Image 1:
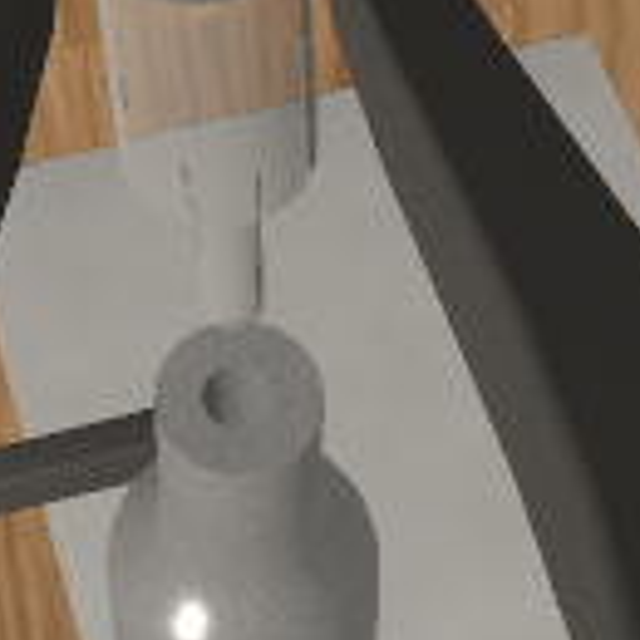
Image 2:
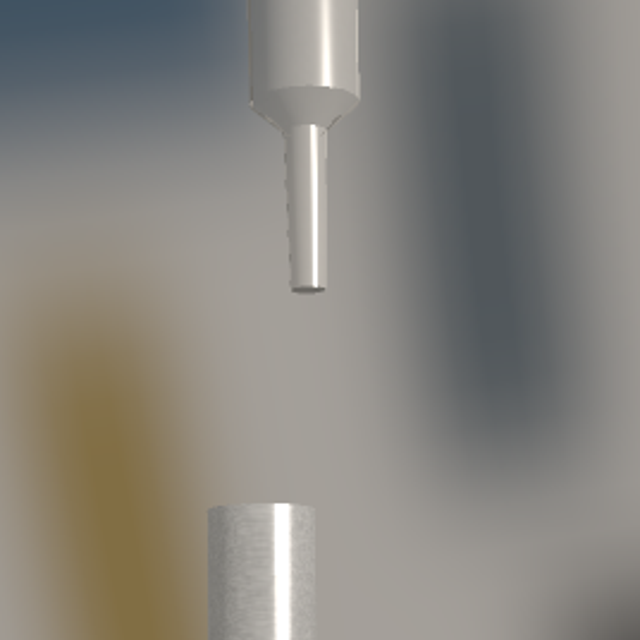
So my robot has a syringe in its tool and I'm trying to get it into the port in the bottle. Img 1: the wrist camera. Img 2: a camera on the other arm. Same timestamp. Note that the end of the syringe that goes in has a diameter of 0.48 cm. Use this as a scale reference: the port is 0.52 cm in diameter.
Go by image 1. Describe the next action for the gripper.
Shift the syringe 5.4 mm away from the camera. Then guide it straight in.
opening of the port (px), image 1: (238, 396)
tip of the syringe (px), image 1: (233, 303)
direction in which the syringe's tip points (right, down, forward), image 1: [0.09, 0.60, 0.79]
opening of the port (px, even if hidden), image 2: (261, 510)
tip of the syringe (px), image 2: (308, 289)
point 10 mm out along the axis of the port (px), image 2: (260, 419)
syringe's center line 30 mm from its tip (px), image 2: (302, 11)
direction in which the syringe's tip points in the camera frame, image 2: [0.02, 1.00, 0.05]
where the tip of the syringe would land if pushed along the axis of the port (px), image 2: (309, 509)
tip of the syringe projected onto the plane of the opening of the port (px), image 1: (238, 466)
